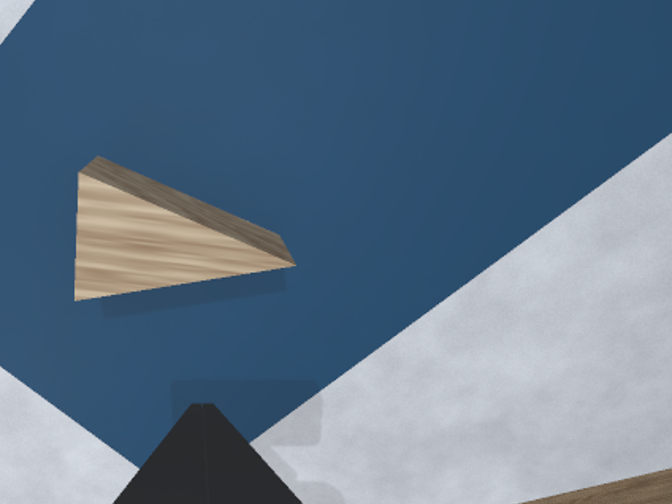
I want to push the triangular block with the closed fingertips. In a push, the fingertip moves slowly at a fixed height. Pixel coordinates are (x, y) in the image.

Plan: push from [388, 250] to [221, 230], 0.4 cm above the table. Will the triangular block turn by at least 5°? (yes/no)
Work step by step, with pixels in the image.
In the image, it goes mostly left.
The center of mass is at [154, 233]. Projected to the push's height, it's at [156, 223].
The push's line passes through the center of mass.
Pushing left, through the center of mass, slides it with almost no turn.
Answer: no
